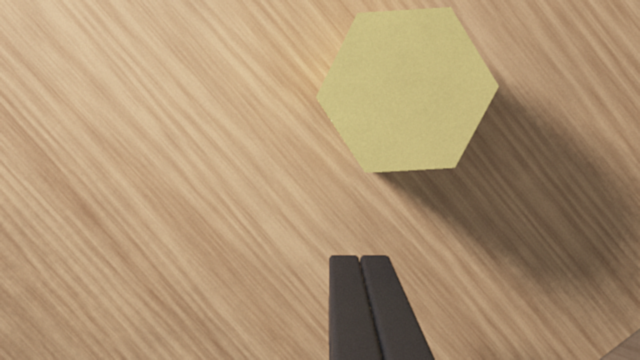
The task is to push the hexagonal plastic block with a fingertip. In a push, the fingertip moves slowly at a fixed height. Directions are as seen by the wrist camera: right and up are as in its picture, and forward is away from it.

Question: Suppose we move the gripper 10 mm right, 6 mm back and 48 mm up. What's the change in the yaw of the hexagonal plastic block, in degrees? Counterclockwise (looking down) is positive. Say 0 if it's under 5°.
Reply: 0

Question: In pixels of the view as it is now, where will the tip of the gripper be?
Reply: (397, 123)

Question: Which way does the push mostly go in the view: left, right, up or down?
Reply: up

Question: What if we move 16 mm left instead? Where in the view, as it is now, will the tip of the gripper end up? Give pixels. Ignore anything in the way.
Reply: (302, 294)

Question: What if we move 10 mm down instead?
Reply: (358, 329)

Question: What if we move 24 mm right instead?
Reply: (444, 294)
